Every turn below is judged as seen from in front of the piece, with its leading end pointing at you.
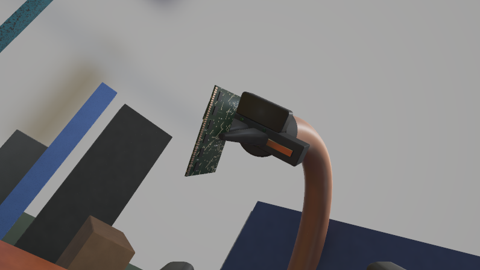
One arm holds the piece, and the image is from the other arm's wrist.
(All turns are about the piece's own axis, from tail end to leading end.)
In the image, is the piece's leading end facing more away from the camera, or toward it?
Toward
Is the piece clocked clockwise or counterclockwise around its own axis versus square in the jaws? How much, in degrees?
6.2° counterclockwise
